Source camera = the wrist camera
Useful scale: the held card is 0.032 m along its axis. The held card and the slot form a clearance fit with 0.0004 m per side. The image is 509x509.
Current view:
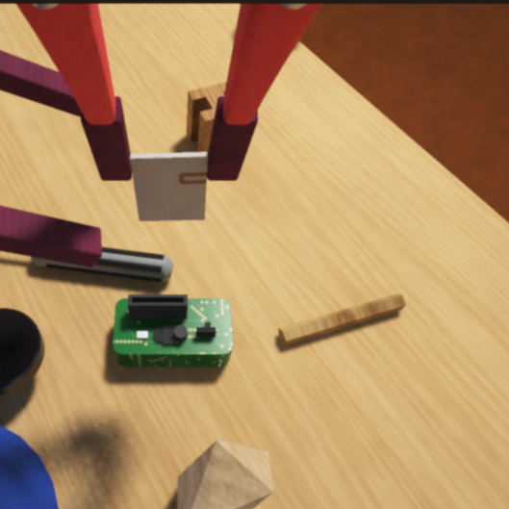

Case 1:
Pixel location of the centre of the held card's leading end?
(171, 218)
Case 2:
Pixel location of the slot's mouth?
(157, 299)
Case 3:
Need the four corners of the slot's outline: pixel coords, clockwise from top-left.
(131, 297), (183, 297), (184, 302), (131, 302)
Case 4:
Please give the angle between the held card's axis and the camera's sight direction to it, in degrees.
38
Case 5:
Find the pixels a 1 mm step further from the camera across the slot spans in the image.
1.9
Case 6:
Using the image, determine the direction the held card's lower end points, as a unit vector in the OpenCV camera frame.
[0.04, 0.49, 0.87]
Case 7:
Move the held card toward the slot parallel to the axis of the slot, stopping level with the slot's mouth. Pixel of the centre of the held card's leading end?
(171, 298)
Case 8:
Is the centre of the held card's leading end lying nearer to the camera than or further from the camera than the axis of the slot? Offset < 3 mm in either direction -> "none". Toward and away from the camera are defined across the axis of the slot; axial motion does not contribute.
none
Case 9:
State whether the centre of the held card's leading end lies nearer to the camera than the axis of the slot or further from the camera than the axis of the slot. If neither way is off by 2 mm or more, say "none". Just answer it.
none
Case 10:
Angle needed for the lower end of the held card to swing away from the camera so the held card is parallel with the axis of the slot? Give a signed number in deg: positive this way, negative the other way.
-1
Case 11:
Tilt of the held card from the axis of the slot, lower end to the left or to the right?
right
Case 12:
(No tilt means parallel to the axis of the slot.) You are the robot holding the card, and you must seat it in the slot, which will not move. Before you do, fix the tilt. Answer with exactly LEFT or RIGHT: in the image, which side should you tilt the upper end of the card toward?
RIGHT
